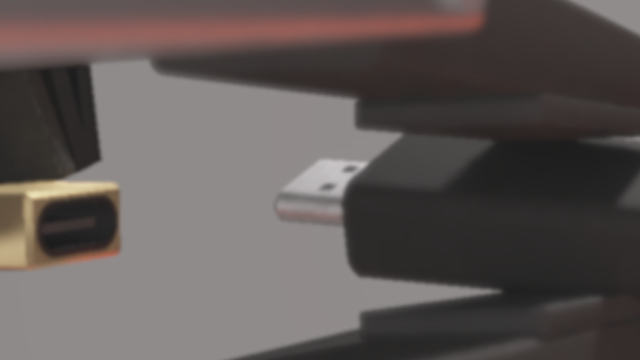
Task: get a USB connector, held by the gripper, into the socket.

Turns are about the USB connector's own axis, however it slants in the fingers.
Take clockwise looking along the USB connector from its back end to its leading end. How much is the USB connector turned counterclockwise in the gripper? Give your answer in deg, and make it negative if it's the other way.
+23
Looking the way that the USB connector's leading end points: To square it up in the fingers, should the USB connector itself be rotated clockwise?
Yes
